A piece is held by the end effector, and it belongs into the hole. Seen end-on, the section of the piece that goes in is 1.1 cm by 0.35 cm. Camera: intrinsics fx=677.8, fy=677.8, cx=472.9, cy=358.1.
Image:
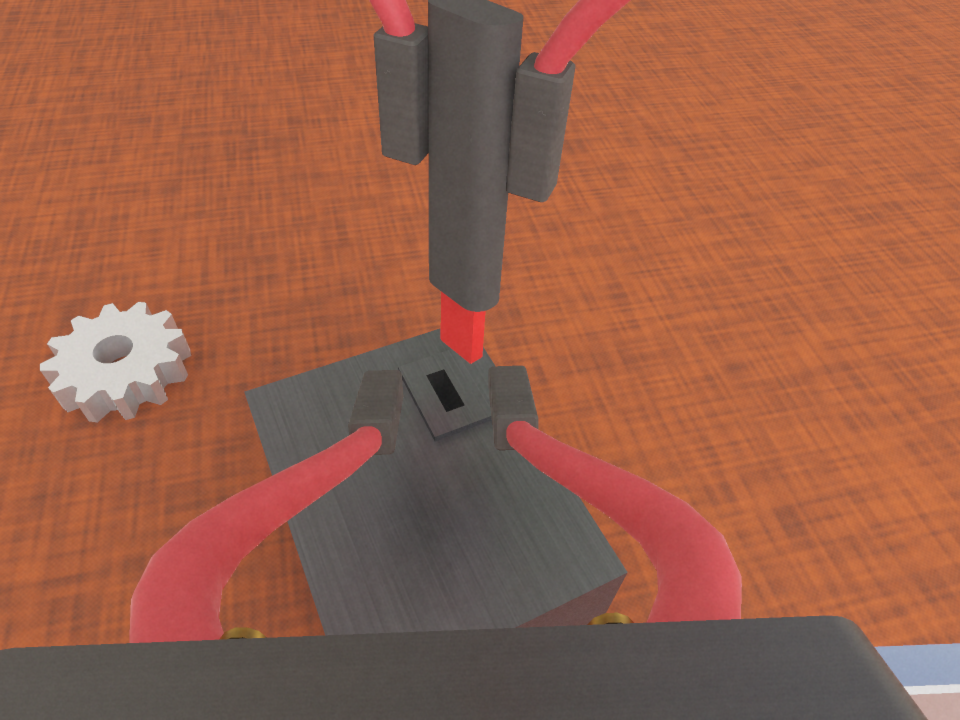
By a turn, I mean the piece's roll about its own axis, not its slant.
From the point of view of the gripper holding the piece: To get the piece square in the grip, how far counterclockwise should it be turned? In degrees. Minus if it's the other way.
25
